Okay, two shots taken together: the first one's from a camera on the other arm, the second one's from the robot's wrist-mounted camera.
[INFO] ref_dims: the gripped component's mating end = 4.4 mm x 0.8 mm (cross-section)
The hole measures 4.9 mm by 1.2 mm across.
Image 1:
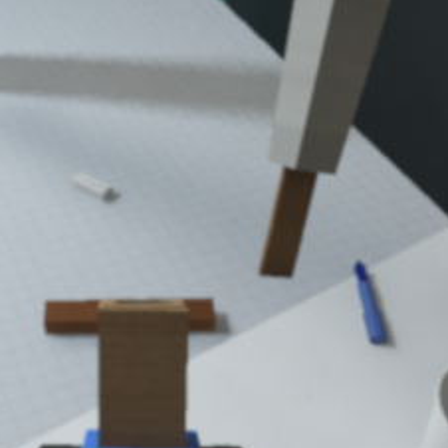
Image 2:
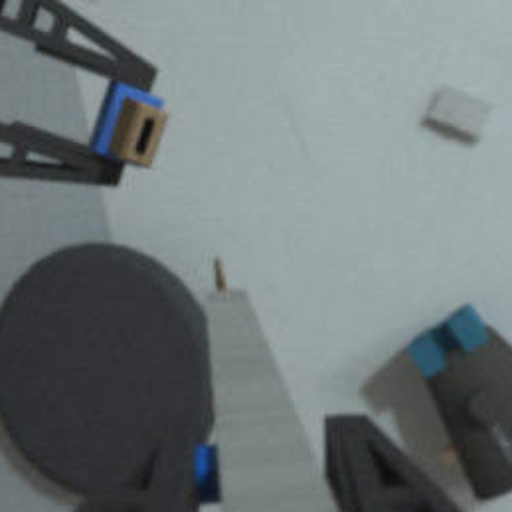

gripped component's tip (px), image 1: (275, 276)
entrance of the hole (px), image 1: (143, 302)
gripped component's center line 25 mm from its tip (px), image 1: (329, 48)
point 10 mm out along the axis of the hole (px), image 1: (144, 192)
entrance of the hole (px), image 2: (144, 136)
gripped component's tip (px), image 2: (217, 271)
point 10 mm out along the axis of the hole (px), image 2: (158, 145)
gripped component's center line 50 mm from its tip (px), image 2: (267, 493)
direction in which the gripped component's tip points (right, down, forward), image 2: [-0.12, -0.39, 0.91]
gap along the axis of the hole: 0.4 mm
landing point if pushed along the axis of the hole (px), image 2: (216, 270)
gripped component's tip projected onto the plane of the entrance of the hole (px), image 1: (274, 279)

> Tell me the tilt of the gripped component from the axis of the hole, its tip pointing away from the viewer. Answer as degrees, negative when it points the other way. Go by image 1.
5

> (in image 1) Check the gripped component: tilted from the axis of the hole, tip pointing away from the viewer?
yes

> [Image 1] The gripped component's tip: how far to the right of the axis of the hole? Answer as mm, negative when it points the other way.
13.2

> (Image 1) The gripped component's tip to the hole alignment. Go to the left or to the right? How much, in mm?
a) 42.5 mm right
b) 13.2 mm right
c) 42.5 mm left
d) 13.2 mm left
d

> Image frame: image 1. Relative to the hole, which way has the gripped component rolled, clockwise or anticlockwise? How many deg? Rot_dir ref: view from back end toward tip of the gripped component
anticlockwise, 25°

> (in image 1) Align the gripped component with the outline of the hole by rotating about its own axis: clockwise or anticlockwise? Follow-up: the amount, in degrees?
clockwise, 25°

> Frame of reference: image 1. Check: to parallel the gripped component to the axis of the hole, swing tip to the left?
no

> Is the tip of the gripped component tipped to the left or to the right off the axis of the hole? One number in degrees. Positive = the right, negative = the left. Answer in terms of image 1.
-11

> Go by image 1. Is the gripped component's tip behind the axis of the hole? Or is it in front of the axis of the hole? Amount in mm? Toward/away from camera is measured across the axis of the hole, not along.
behind, 18.0 mm

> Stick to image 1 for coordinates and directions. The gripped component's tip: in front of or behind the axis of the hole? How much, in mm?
behind, 18.0 mm

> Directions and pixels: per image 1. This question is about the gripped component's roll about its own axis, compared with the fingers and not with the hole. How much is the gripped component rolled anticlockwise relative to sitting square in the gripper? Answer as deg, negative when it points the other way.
1

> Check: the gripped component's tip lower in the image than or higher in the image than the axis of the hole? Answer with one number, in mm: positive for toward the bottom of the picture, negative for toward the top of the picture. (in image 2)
20.0

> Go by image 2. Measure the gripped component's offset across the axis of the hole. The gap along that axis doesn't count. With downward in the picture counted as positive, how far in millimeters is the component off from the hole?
+20.0 mm

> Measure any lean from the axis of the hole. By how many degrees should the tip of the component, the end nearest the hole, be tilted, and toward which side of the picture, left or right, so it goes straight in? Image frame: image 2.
10° to the left
